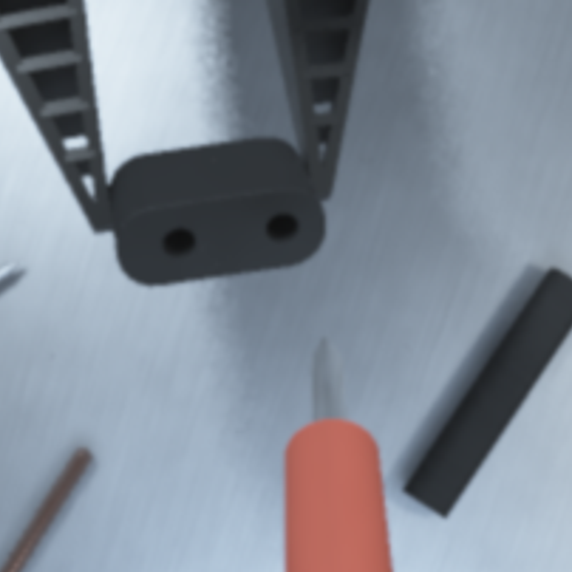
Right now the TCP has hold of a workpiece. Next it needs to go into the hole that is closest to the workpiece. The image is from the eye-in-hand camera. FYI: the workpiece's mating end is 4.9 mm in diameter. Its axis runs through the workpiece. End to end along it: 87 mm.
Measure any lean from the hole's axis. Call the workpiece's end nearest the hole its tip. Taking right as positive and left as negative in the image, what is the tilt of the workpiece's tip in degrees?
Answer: 8°
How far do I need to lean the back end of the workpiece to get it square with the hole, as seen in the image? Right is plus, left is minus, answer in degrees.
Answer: 8°
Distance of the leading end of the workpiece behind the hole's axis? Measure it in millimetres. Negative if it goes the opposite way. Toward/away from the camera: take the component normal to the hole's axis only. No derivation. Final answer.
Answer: -0.6
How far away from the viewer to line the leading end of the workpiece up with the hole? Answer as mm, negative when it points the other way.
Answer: 0.6
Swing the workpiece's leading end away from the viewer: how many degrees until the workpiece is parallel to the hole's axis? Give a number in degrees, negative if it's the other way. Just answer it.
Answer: -9
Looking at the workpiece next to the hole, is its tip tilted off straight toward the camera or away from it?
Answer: Its tip is tilted off away from the camera.
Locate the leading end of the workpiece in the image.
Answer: (325, 338)
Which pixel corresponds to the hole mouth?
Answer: (282, 228)
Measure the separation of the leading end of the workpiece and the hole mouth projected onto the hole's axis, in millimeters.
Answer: 37.9 mm
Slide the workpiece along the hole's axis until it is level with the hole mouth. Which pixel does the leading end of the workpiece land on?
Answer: (282, 225)
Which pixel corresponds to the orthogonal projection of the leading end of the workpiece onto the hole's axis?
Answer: (324, 341)
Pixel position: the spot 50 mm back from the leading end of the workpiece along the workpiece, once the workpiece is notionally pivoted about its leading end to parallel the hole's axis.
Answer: (408, 568)
